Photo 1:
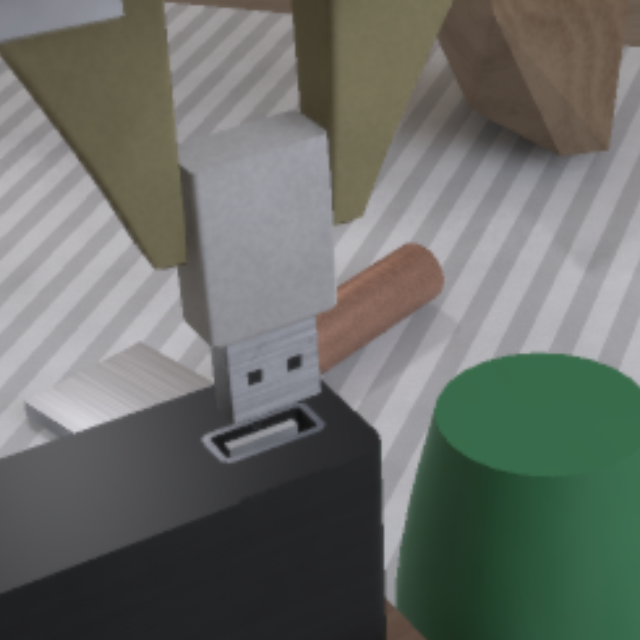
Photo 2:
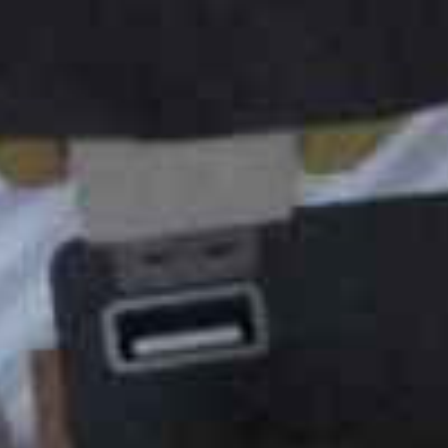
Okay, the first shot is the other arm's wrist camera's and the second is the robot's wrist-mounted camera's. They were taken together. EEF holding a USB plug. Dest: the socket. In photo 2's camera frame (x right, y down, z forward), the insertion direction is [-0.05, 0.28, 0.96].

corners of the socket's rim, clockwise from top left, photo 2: (112, 312), (250, 293), (259, 344), (119, 364)
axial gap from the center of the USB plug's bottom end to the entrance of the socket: 6.7 mm
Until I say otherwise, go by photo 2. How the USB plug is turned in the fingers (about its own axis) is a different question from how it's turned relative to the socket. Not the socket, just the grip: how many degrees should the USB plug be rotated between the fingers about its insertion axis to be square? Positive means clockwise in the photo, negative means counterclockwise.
6°
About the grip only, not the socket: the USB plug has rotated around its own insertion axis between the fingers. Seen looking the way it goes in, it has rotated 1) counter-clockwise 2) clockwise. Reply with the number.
1
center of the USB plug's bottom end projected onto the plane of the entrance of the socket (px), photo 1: (273, 446)
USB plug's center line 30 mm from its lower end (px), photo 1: (248, 172)
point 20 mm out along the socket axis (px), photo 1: (252, 291)
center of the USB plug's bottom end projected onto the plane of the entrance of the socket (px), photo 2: (185, 295)
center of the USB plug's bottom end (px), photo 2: (184, 262)
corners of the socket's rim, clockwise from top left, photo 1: (208, 438), (298, 406), (319, 426), (227, 459)
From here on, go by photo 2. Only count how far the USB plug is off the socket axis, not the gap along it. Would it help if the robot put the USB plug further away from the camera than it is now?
No
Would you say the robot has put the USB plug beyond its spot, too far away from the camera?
Yes
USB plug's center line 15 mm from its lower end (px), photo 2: (182, 174)
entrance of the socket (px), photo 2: (185, 328)
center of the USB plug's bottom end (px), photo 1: (269, 401)
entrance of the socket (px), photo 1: (263, 432)
